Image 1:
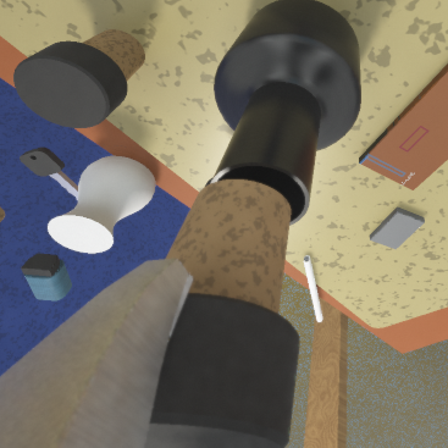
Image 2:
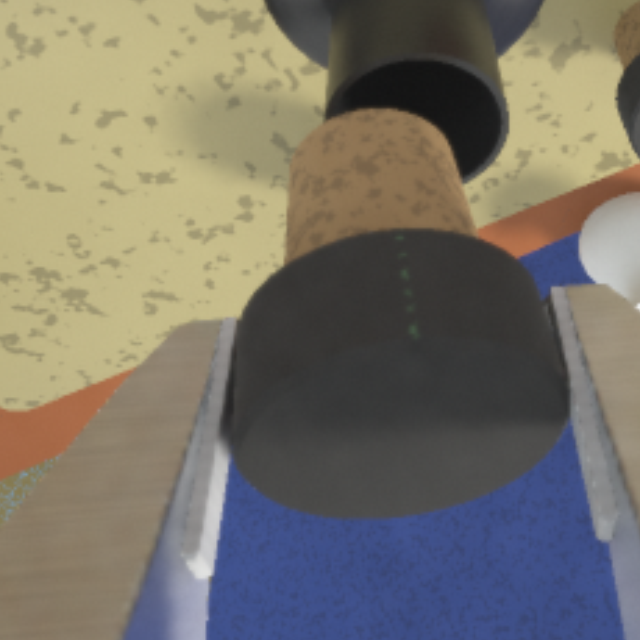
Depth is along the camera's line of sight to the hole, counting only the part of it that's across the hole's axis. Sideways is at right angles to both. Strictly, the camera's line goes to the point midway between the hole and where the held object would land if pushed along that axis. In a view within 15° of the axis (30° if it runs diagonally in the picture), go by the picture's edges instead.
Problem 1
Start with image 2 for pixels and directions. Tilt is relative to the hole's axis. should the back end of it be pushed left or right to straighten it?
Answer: left
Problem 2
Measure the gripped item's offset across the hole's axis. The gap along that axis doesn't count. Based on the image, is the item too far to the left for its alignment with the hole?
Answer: Yes
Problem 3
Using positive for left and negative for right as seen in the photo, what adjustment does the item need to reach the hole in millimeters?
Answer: -7 mm
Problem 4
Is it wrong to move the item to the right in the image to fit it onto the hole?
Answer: No
